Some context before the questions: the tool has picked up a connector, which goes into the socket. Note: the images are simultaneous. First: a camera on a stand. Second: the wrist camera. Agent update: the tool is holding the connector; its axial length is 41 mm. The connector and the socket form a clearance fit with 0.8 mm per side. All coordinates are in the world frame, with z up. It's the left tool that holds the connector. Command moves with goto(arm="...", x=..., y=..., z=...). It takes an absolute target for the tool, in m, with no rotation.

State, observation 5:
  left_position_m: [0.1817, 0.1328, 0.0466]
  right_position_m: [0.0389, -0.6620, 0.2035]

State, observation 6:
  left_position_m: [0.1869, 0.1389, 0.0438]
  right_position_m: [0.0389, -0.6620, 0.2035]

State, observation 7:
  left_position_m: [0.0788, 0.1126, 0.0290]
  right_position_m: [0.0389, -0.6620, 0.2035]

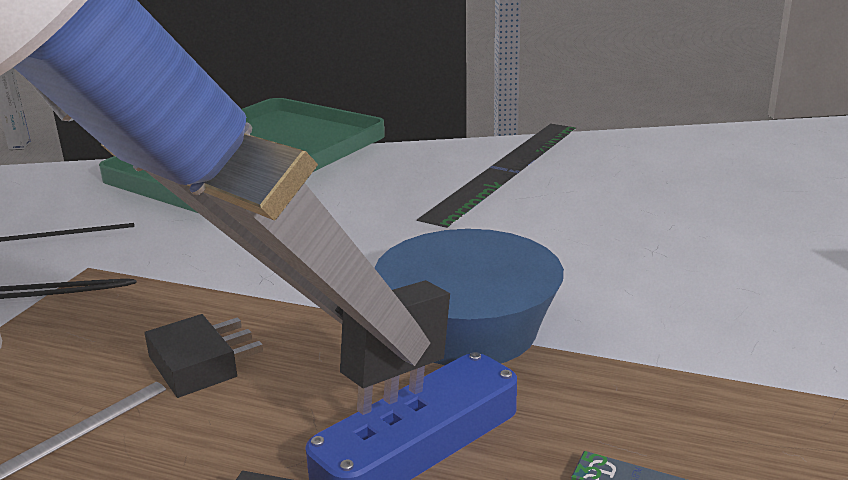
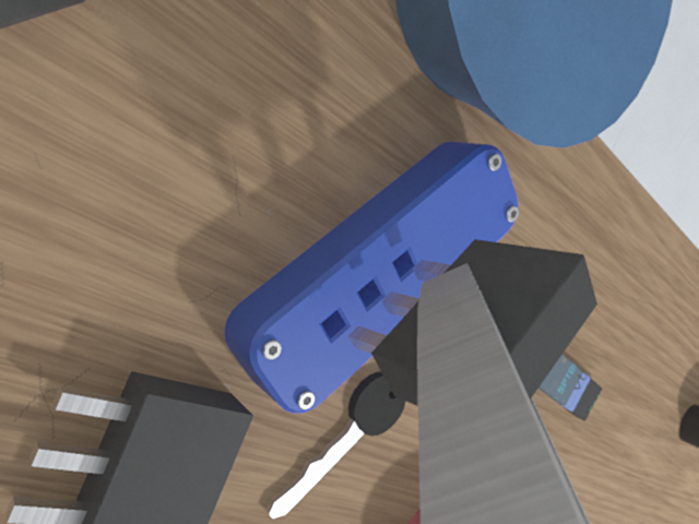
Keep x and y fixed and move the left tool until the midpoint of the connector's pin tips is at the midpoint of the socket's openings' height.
goto(arm="left", x=0.0788, y=0.1126, z=0.0216)
